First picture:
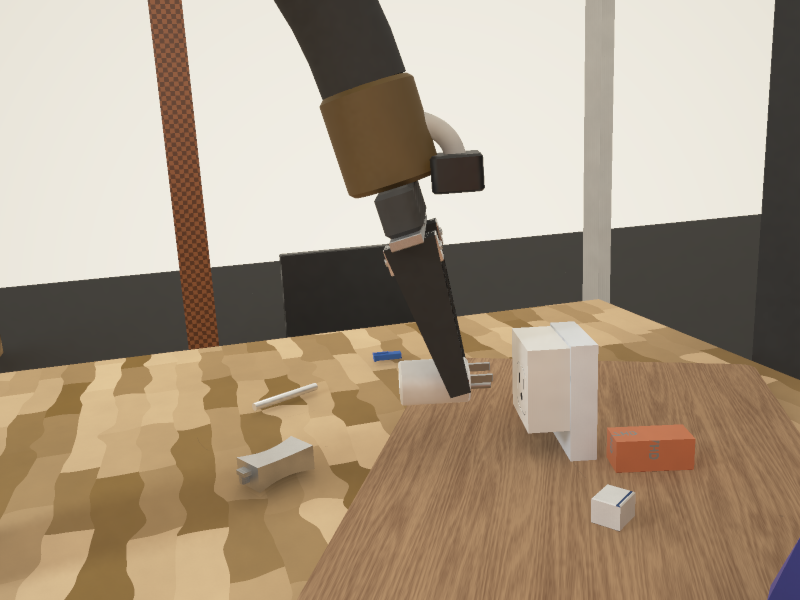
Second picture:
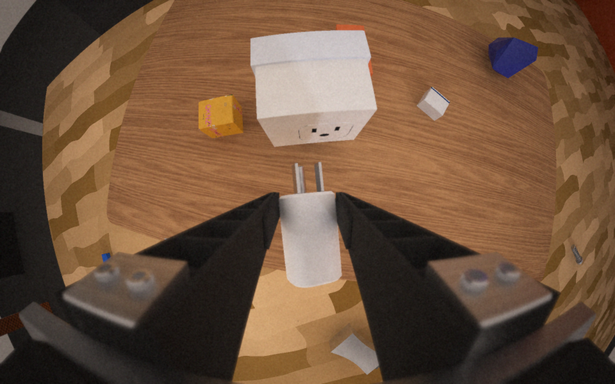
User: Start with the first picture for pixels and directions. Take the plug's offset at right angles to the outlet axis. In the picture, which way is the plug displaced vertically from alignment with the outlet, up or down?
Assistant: Up
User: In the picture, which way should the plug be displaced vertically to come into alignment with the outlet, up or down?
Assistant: Down
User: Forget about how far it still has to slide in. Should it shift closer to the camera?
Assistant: Yes
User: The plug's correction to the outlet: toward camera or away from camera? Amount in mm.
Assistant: Toward camera, 12.1 mm.
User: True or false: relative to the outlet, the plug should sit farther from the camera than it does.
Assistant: False
